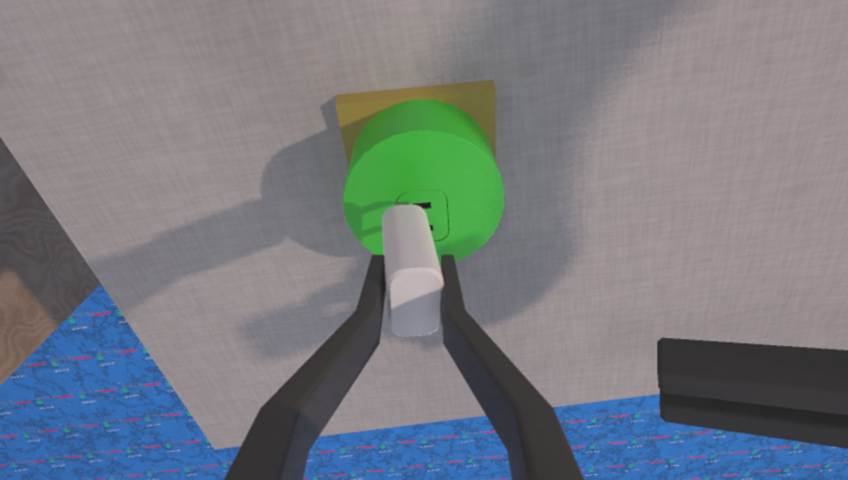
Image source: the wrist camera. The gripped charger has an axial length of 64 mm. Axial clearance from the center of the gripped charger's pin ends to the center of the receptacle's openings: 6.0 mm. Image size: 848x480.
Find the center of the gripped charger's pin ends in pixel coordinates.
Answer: [401, 215]
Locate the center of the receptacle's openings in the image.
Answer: [423, 217]
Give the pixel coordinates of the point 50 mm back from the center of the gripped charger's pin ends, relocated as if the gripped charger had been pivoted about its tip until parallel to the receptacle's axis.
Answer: [399, 293]
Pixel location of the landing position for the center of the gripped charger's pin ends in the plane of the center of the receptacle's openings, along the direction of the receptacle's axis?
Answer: [401, 208]
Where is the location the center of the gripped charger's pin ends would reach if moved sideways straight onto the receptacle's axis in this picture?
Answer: [423, 224]
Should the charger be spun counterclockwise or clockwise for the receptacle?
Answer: Counterclockwise
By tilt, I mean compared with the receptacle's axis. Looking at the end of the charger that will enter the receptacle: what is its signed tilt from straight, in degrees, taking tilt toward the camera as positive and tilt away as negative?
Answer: -6°
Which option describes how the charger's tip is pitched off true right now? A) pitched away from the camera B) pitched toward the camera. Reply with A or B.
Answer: A
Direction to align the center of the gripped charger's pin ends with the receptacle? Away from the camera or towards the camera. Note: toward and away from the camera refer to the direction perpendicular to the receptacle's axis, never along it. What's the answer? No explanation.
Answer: away
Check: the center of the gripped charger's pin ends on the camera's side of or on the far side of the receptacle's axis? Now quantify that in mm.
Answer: camera's side, 5 mm
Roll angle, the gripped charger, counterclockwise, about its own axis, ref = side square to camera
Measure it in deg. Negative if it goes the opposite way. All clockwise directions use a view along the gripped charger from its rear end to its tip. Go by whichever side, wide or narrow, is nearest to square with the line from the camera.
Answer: -6
